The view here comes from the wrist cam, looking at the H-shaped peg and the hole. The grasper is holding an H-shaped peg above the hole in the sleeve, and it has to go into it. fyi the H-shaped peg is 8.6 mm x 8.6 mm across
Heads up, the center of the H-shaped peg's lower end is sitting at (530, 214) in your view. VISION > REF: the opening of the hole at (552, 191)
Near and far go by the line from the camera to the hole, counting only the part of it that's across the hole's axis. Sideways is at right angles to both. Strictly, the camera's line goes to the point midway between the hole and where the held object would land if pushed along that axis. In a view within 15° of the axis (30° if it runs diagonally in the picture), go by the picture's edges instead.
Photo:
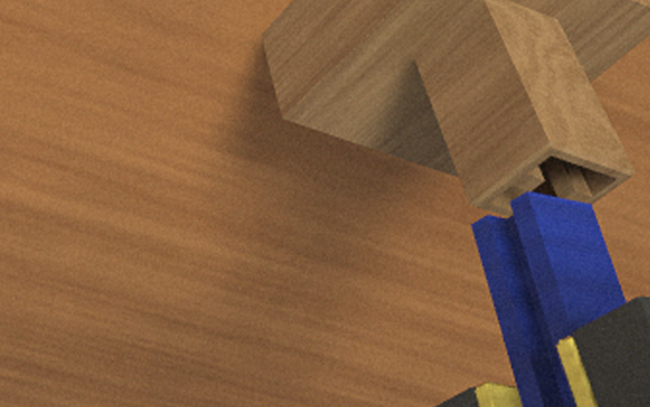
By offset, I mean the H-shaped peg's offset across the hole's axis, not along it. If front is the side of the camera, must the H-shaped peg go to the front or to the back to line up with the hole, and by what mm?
To the back, 4.4 mm.
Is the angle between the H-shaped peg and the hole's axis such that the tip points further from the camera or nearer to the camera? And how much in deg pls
nearer, 9°
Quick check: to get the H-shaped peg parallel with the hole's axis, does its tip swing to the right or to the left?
left
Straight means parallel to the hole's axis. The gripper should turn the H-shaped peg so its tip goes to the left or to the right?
So the tip goes to the left.
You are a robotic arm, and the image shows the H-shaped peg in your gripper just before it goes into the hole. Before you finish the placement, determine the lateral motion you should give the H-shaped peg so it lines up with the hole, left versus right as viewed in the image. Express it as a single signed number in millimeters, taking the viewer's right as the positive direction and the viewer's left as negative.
+3.1 mm
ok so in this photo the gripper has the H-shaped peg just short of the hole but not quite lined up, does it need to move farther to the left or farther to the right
farther to the right
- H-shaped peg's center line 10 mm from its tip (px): (558, 303)
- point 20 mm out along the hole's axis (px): (624, 354)
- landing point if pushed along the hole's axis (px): (515, 179)
